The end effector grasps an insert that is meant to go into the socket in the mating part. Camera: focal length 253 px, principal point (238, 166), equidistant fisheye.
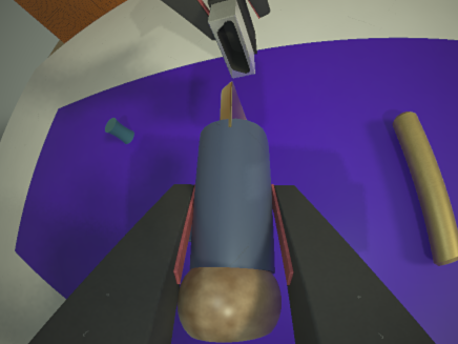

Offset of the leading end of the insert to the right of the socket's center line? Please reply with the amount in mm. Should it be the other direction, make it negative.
1.2
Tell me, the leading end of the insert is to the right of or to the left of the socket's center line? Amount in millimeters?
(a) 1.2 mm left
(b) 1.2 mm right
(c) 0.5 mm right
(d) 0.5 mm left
b
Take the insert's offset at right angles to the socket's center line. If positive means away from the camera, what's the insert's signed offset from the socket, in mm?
+5.1 mm
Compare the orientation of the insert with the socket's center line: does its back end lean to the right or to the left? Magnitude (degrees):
0 degrees
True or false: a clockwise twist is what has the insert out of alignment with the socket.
True
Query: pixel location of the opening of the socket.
(233, 49)
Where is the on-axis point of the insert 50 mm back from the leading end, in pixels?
(233, 251)
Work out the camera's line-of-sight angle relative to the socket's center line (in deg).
35 degrees
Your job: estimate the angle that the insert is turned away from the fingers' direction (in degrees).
34 degrees
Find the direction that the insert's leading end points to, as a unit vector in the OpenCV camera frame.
[0.00, -0.88, 0.48]
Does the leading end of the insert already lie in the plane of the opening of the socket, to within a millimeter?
No
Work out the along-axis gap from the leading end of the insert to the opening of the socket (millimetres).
27.9 mm
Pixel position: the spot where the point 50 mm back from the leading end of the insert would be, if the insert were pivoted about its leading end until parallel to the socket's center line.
(233, 251)
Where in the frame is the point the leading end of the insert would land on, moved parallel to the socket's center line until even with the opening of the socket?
(236, 59)
